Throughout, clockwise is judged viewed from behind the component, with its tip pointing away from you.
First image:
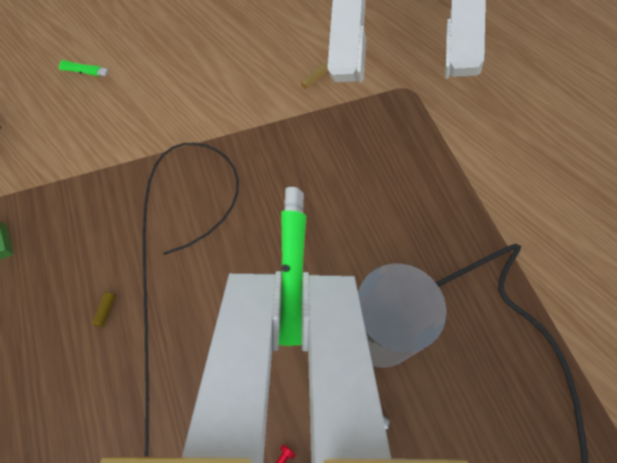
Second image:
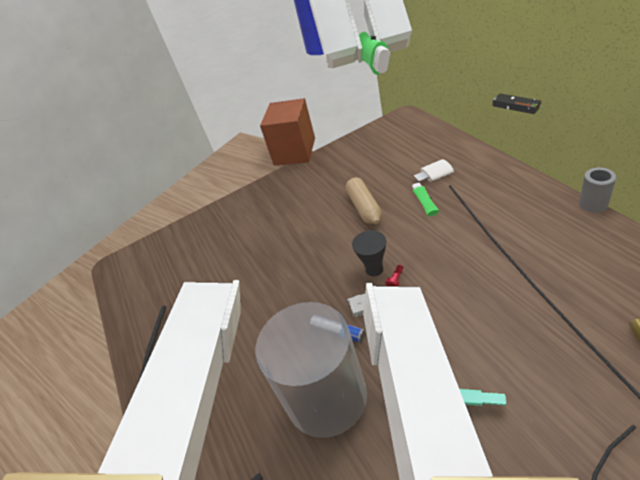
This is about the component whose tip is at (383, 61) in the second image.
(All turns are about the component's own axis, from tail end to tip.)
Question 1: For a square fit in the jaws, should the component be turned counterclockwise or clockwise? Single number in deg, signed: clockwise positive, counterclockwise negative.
21
